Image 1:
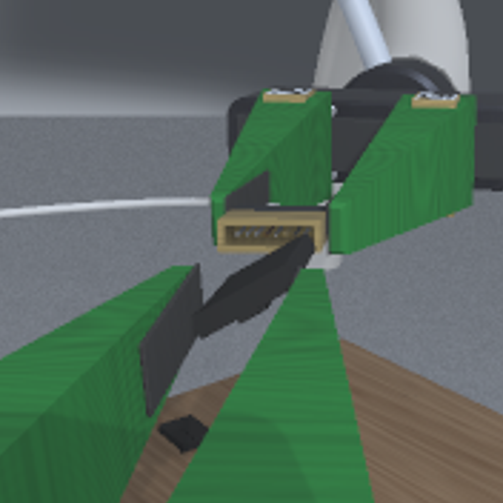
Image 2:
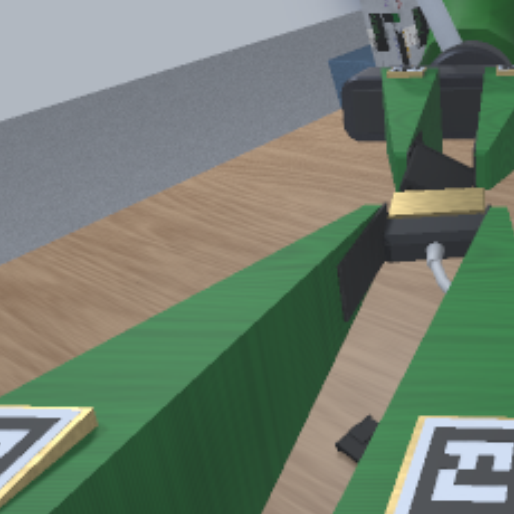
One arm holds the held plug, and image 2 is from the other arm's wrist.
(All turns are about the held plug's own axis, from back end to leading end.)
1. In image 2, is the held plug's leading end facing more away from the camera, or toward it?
Toward
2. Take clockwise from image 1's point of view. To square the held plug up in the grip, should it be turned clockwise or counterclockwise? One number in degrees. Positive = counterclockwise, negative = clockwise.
-31
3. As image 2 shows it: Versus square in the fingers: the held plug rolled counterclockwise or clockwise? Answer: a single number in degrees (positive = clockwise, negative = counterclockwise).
31
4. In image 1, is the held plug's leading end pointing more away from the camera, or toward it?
Away
